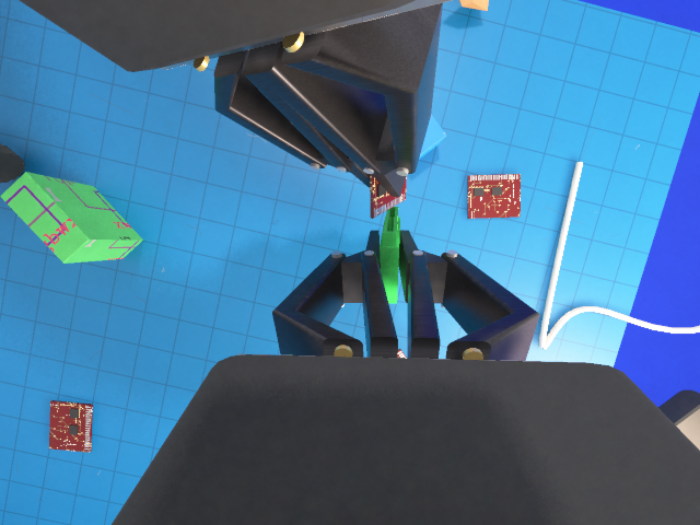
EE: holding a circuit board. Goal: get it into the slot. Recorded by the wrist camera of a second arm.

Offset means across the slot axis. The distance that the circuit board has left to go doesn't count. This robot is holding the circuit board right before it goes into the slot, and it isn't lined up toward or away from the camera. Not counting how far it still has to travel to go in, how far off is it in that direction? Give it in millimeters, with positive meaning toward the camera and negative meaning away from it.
-3.6 mm
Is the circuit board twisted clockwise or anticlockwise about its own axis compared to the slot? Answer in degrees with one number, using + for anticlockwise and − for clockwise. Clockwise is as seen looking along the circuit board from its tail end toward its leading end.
-23
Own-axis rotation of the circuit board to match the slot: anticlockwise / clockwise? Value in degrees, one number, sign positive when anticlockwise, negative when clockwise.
23
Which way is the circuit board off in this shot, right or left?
It's off to the left.
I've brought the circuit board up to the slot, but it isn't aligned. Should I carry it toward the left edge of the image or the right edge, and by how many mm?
The right edge, 1.2 mm
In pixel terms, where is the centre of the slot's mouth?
(391, 218)
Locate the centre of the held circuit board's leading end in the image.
(389, 208)
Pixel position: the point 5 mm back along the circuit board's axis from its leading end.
(389, 199)
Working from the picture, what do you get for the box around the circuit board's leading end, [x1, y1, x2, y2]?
[370, 199, 405, 218]
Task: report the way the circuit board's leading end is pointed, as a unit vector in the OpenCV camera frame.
[0.04, 0.89, 0.44]
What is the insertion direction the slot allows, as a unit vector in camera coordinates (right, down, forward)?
[0.04, 0.89, 0.44]
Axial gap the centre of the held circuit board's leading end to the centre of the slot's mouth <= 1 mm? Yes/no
No
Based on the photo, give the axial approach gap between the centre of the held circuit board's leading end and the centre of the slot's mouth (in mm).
4.5 mm
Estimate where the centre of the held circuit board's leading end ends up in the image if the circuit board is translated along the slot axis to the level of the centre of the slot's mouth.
(389, 216)
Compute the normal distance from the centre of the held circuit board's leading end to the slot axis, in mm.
3.8 mm
